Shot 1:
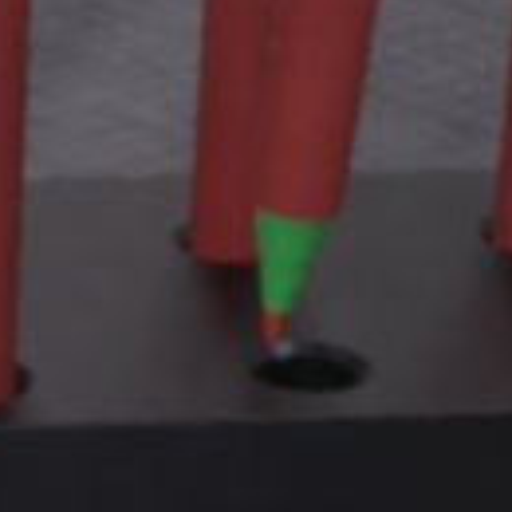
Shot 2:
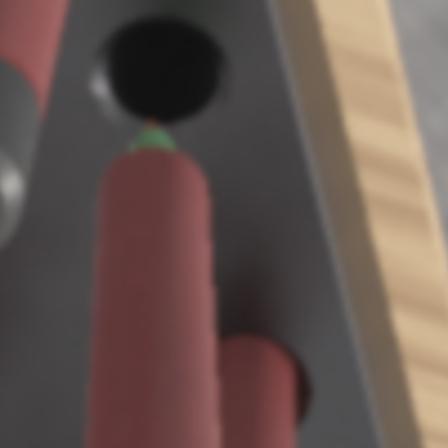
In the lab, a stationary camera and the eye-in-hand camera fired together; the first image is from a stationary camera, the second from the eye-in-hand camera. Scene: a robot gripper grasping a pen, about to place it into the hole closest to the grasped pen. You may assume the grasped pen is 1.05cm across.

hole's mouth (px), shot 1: (306, 366)
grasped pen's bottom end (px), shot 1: (271, 339)
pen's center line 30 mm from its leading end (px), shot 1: (314, 90)
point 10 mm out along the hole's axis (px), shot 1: (313, 282)
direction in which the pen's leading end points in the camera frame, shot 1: [-0.12, 0.88, 0.46]
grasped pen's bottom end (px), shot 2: (152, 126)
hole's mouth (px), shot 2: (161, 78)
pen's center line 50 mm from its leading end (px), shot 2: (152, 361)
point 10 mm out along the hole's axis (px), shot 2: (155, 124)
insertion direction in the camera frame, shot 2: [0.06, -0.35, 0.94]
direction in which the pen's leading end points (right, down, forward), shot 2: [0.00, -0.27, 0.96]
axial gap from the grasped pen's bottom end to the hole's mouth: 2.7 mm
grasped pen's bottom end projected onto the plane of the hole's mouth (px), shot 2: (153, 114)
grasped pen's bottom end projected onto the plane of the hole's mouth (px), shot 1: (269, 361)

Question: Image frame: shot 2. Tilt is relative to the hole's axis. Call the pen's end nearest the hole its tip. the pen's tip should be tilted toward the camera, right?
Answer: yes

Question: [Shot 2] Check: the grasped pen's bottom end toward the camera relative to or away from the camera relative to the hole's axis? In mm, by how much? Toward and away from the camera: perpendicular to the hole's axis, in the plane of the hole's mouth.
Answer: away, 4.2 mm

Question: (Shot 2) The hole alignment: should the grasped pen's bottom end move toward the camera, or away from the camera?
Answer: toward

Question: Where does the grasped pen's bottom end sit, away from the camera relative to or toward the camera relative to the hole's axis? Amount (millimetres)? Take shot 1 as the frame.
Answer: away, 0.7 mm

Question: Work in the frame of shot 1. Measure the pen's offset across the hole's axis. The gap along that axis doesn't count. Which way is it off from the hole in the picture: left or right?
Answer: Left

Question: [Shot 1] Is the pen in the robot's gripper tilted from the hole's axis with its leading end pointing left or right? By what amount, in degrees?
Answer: left, 5°

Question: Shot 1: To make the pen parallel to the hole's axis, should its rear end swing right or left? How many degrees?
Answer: left, 5°
